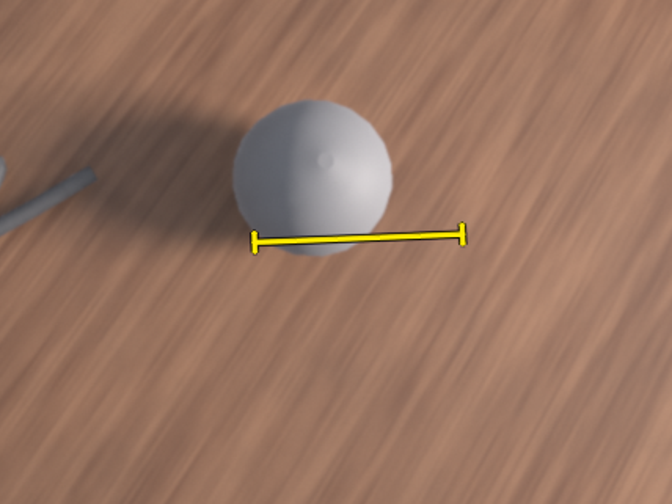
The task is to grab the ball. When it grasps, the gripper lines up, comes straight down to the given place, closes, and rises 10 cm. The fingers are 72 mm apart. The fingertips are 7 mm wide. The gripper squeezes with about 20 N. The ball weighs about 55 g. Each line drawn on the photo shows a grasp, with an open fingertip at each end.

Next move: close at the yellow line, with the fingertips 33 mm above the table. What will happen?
A finger catches its edge, and pushes it aside.
